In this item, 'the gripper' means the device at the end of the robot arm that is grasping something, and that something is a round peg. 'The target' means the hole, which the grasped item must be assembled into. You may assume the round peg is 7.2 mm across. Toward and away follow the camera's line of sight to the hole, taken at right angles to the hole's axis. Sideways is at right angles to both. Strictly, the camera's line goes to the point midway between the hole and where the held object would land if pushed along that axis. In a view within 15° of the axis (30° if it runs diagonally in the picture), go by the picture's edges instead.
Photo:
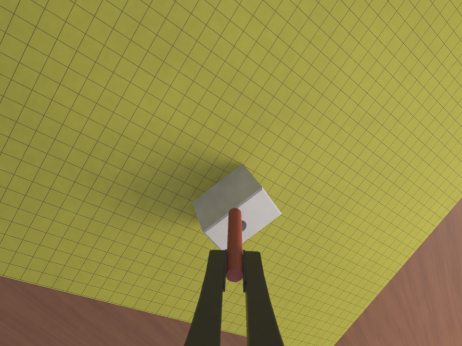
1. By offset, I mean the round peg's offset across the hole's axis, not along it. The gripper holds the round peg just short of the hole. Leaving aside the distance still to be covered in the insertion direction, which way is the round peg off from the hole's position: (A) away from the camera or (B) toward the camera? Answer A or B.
B
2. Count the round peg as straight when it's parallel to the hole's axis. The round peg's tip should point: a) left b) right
a
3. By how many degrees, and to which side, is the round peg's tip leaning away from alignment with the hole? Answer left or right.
15 degrees, right
